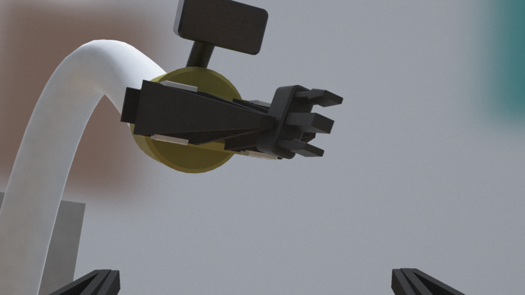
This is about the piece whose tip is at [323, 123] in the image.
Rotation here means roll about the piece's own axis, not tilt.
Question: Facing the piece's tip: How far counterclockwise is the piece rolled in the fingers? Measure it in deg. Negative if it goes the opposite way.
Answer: -10.8
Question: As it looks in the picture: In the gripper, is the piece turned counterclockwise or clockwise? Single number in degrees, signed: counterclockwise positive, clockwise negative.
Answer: -10.8
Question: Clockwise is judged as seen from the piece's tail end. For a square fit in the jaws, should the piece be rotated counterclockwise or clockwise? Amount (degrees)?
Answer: clockwise, 10.8°
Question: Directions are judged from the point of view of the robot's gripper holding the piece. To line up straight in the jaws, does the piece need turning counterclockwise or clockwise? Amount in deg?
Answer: clockwise, 10.8°
